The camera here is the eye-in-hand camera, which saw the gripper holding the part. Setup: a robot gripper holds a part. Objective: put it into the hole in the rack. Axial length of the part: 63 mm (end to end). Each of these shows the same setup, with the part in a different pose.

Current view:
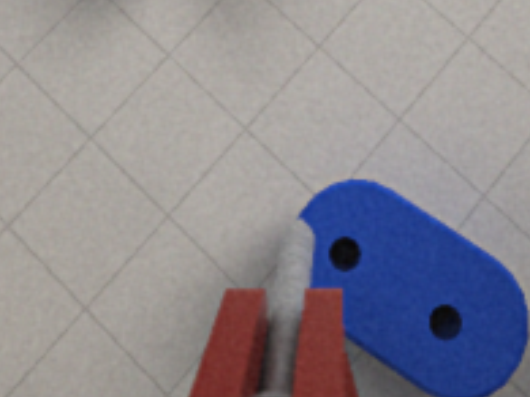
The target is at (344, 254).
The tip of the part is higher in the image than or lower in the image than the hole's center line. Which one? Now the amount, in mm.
Higher, 6 mm
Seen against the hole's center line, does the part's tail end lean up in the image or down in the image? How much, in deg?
Down, 20 degrees
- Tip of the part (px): (300, 220)

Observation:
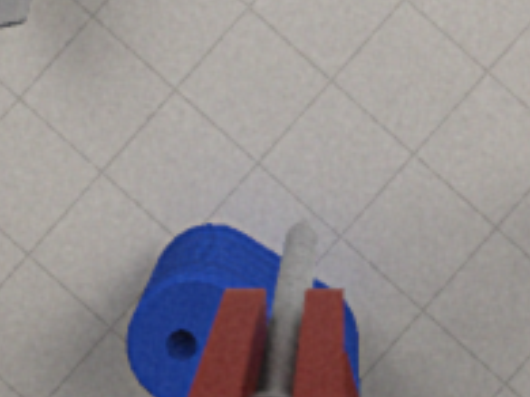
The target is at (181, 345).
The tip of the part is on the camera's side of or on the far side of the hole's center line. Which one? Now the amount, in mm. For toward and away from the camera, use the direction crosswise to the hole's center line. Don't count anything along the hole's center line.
Camera's side, 30 mm
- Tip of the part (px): (304, 220)

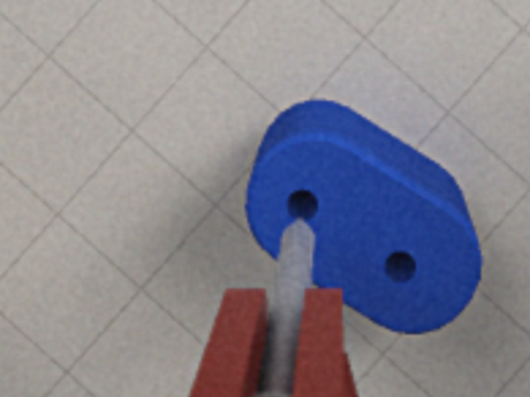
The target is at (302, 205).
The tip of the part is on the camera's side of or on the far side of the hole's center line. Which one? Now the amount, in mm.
0 mm
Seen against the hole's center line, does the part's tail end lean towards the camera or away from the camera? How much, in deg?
0 degrees
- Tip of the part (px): (300, 220)

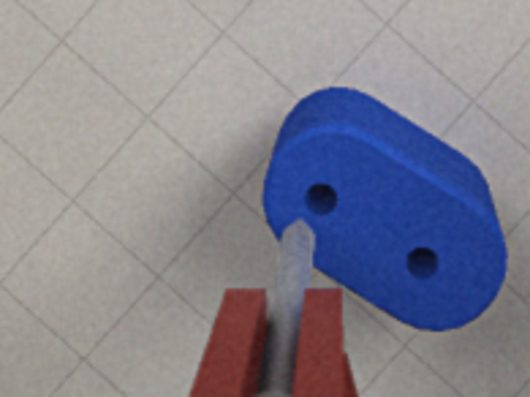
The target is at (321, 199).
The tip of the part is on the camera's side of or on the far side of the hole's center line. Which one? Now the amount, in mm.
Far side, 4 mm
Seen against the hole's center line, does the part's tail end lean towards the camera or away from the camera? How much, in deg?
Towards, 2 degrees
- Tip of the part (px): (300, 220)

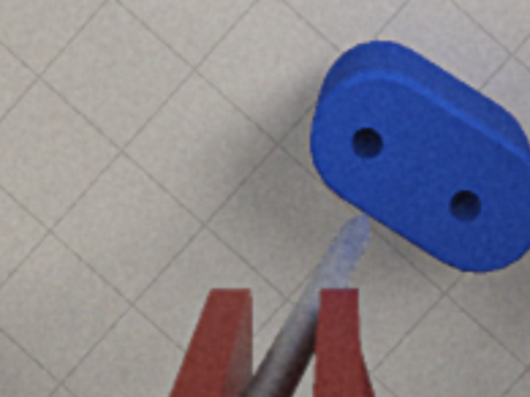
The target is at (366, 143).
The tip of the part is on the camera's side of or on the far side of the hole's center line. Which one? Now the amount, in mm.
Far side, 10 mm
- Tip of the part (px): (365, 215)

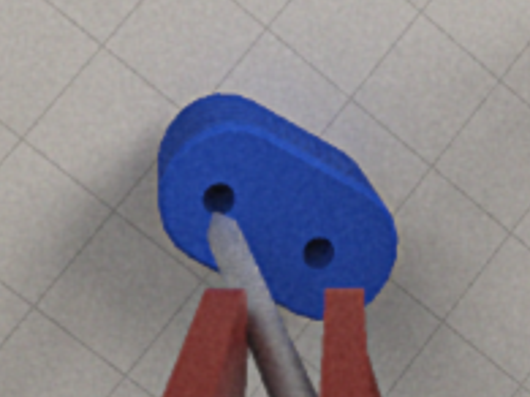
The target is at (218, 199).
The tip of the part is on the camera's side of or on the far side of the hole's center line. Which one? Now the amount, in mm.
Far side, 1 mm
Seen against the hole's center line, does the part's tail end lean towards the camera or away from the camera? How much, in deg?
Away, 5 degrees
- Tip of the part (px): (214, 214)

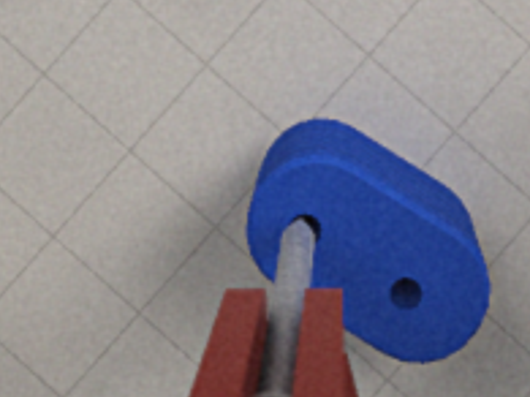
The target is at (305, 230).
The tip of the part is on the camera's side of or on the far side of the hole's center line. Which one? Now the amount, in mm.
Camera's side, 2 mm
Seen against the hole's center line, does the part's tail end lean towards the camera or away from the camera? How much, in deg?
0 degrees
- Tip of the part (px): (300, 220)

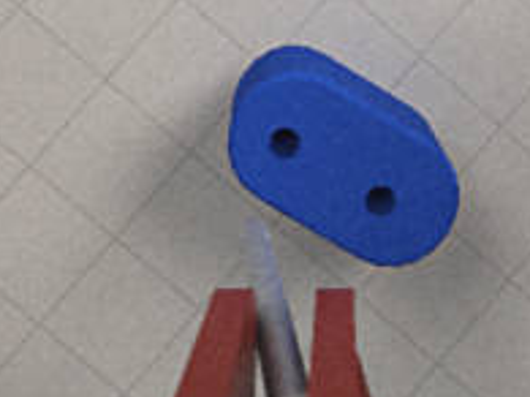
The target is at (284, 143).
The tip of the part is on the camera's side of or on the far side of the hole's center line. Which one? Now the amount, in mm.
Far side, 10 mm
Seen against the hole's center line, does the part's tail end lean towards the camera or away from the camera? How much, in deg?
0 degrees
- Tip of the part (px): (249, 219)
